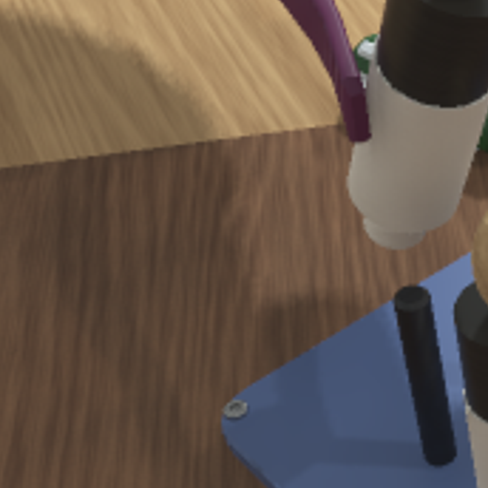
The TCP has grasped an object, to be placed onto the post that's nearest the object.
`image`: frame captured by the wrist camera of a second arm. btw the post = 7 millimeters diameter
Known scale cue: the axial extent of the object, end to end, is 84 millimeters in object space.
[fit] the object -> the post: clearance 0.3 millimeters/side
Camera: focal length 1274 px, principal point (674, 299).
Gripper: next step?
Swing the object's back end 14° left and 17° farther from the camera, pivoting on its lower end. Shift the object 0.6 mm right and 4.8 mm closer to the camera. Then slide it straight on.
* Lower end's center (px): (394, 225)
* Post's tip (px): (411, 294)
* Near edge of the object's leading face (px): (397, 250)
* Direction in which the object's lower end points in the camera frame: [-0.32, 0.52, 0.79]
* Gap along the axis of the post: 13.1 mm
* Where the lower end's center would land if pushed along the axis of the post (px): (404, 277)
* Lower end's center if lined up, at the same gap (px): (401, 241)
